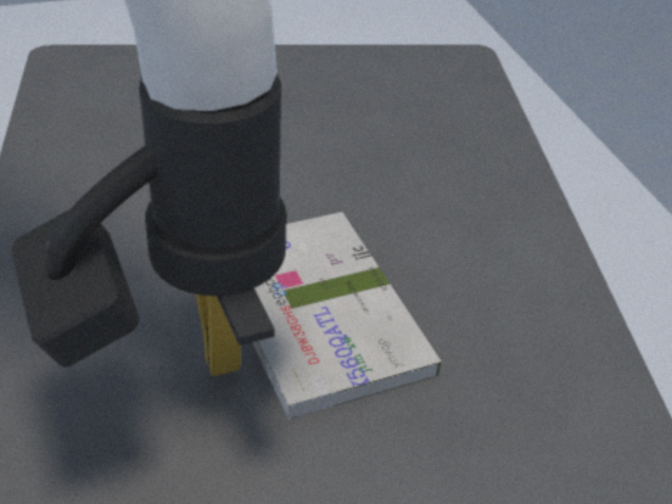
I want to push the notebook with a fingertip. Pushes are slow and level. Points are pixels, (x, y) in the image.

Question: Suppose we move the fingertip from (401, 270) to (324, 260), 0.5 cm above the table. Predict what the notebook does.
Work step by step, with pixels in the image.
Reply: In the image, it goes mostly left.
The center of mass is at (318, 304).
The push's line passes above the center of mass.
Pushing left, above the center of mass, turns it counterclockwise.
Answer: It slides, and turns counterclockwise by about 20° (seen from above).
